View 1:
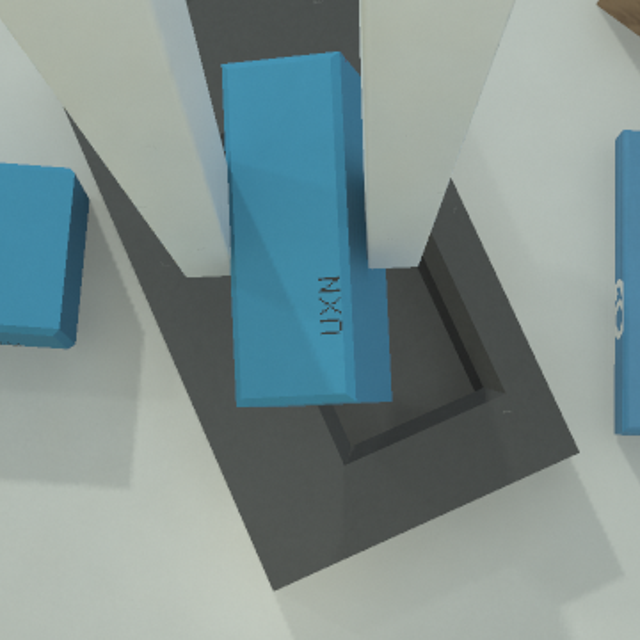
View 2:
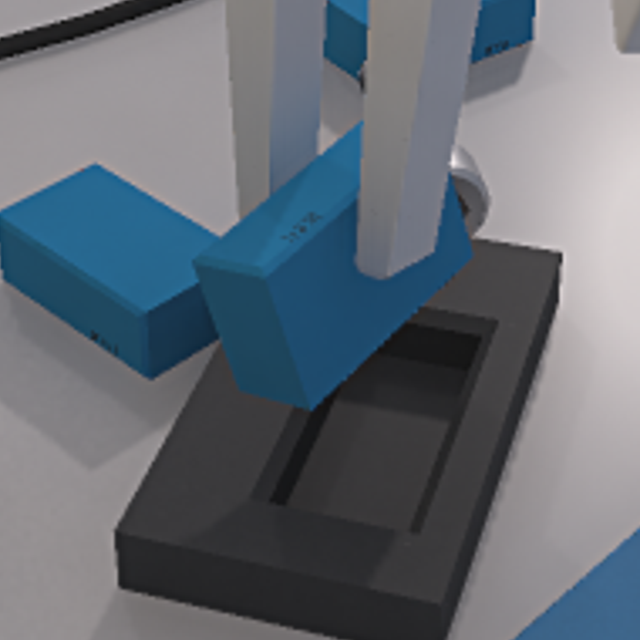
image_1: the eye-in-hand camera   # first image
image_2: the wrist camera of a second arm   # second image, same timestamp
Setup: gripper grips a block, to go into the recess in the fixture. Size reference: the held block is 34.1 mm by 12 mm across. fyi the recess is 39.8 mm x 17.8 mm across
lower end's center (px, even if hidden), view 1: (333,253)
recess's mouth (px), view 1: (351,266)
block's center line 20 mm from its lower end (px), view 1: (287,229)
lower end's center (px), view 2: (361,327)
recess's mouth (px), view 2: (381,404)
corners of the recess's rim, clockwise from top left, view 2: (358,302), (483,325), (408,521), (267,491)
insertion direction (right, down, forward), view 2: [0.02, 0.83, 0.56]
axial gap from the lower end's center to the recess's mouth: 12 mm
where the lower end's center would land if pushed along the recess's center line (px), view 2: (360,399)
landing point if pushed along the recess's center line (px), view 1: (329,274)
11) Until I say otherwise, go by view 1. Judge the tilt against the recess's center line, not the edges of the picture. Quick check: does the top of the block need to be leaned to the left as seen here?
No.
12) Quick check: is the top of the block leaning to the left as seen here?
Yes.
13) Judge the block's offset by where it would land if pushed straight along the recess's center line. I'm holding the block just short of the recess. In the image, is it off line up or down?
down
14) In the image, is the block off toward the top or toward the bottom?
Bottom
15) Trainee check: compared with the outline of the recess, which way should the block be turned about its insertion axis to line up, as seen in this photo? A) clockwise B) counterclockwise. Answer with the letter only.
B
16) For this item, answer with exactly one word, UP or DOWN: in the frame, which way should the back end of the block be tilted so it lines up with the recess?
UP
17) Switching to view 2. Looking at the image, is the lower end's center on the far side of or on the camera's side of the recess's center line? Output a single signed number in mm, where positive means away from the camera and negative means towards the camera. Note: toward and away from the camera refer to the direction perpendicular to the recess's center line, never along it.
1
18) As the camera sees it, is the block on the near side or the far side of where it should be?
the far side
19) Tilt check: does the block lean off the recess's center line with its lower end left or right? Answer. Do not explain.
right
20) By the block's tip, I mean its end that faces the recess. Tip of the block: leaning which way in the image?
Right
